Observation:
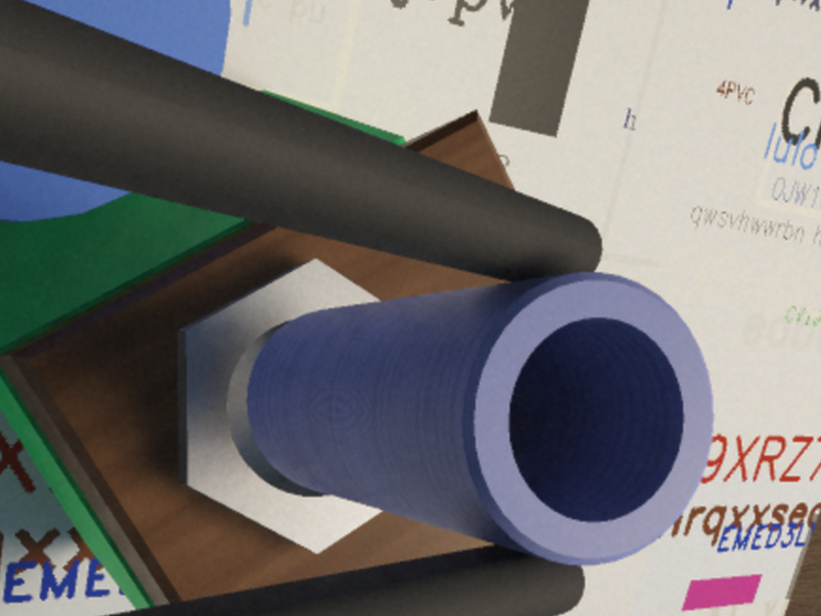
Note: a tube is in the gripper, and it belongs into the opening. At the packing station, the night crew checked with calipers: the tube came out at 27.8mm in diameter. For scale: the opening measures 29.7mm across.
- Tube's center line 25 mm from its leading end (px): (399, 405)
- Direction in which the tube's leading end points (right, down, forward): [-0.46, -0.07, 0.89]
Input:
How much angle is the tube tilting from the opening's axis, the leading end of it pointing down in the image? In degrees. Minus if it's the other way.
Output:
0
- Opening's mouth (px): (316, 407)
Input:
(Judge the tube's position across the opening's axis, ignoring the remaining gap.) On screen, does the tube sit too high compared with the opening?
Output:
Yes
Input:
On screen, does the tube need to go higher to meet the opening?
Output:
No
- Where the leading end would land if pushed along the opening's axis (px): (304, 398)
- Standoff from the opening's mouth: 17 mm
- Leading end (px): (337, 401)
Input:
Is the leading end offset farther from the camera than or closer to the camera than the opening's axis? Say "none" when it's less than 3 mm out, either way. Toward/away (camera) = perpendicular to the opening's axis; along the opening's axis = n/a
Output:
none
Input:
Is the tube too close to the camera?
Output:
Yes.
